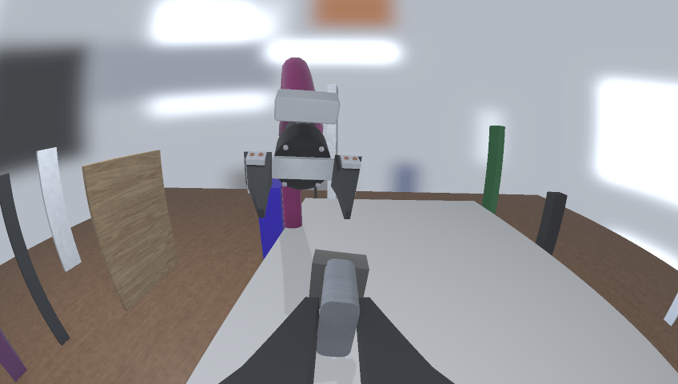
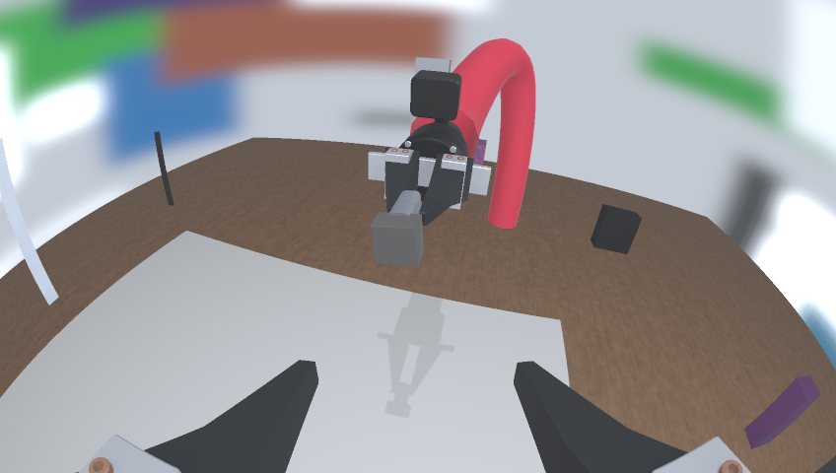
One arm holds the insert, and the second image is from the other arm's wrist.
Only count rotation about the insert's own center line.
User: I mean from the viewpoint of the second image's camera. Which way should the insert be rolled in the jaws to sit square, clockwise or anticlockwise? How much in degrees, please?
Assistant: clockwise, 7°
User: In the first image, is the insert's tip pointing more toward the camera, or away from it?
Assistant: away
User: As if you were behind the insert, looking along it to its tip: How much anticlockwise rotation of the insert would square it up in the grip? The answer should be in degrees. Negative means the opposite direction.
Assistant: 7
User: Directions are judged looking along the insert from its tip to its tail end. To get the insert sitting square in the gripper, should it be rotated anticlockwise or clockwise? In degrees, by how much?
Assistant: clockwise, 7°
